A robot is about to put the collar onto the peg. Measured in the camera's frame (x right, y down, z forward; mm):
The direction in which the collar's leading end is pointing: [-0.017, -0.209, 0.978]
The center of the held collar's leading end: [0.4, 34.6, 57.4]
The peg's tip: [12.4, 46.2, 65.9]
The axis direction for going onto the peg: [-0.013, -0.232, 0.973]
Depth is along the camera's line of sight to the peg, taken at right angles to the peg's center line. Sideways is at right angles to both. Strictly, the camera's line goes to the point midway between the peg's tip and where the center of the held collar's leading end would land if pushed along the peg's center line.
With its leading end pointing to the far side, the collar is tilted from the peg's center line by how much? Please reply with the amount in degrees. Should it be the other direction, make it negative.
1

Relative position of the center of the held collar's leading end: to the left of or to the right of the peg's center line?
Left

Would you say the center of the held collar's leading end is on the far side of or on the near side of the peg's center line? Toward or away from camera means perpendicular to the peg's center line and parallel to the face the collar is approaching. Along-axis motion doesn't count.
Near side
